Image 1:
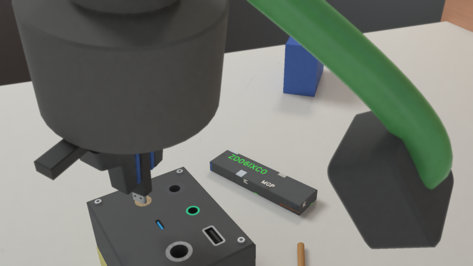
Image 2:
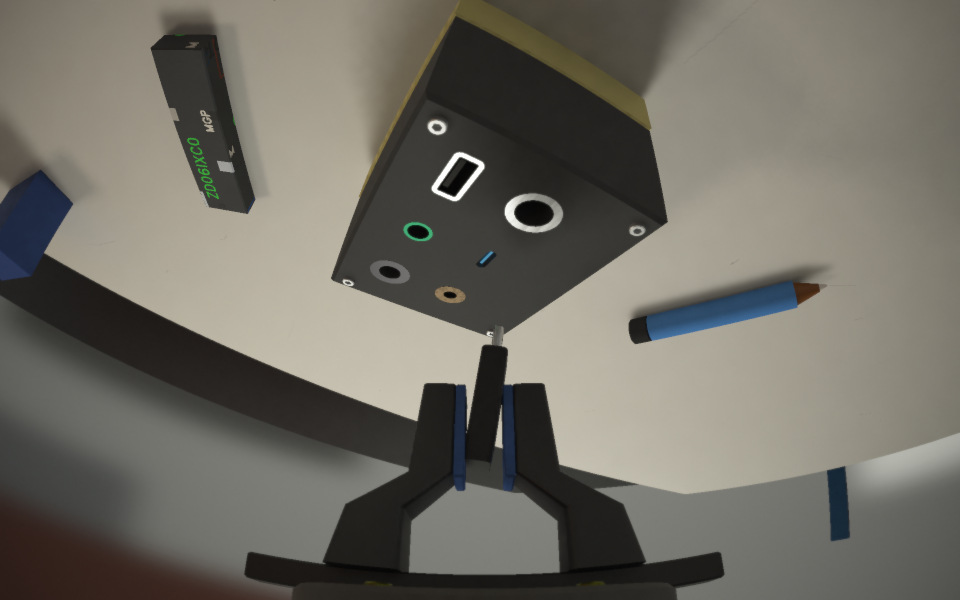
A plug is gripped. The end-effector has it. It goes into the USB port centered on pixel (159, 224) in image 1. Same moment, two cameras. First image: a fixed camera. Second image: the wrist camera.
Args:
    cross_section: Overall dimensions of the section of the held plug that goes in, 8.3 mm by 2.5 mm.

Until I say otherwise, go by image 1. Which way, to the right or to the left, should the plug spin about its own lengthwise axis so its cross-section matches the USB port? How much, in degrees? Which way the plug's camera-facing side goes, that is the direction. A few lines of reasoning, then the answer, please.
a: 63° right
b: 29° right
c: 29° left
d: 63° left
Across its leading end, its midline runs from (133, 198) to (146, 203)
Matched to the USB port, that would run from (137, 196) to (143, 205)
So it's rolled about 29° to the right
Answer: c
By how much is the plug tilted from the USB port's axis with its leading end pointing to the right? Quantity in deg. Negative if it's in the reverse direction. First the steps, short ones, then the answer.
Leading end at (140, 200)
10 mm back along its center line: (138, 185)
If it were straight, that would be at (137, 185)
The difference has a component of 0.9 px to the right
At about 2.02 px/mm, that's 0.9 / 2.02 = 0.4 mm
Its rear end leans asin(0.4 / 10) = 2° that way, so its leading end points to the left
Answer: -2
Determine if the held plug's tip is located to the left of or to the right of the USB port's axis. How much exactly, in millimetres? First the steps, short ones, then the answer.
Leading end at (140, 200), USB port at (159, 224)
Gap along the axis ≈ 18.2 mm
Pushed straight in, it lands at (144, 226)
Its miss has a component of 15.9 px to the left
Scale that way ≈ 1.89 px/mm
Offset = 15.9 / 1.89 = 8.4 mm
Answer: Left, 8.4 mm
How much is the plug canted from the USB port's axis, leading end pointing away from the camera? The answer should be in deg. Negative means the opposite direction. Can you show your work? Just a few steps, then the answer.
If it were straight, the plug would be seen about 51° from end-on
It's seen about 51° from end-on
Its rear end leans 51 - 51 = 0°
Answer: 0
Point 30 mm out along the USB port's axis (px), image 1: (153, 180)
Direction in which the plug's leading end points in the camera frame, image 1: [-0.03, 0.86, 0.51]
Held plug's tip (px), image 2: (498, 332)
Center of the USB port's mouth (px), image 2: (486, 259)
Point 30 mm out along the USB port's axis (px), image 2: (472, 361)
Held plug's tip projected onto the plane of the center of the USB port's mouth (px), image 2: (505, 275)
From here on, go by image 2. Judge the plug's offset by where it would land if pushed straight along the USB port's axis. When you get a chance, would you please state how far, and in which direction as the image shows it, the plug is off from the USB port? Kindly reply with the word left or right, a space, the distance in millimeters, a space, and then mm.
right 5.7 mm
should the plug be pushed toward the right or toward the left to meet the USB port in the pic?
toward the left
